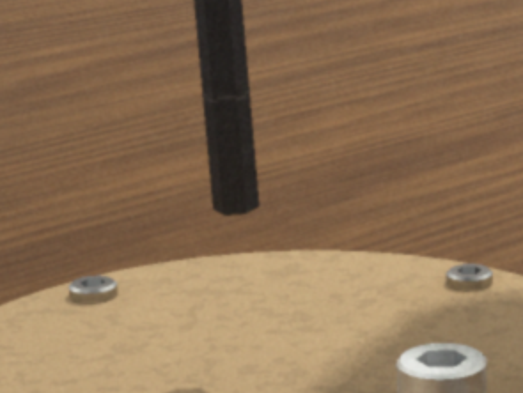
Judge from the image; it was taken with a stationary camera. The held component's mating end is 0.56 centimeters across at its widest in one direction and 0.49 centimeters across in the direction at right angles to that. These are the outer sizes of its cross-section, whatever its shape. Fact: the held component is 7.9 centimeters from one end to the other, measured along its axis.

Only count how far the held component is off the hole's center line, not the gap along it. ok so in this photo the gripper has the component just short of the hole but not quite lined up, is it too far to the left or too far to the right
too far to the left
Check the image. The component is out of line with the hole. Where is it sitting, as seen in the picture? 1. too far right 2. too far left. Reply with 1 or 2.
2
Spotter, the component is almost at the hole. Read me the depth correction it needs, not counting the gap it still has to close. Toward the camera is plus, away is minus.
+20.0 mm
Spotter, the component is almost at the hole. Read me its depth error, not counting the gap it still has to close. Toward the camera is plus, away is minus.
-20.0 mm
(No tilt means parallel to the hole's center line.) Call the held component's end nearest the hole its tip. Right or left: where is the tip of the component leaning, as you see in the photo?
right
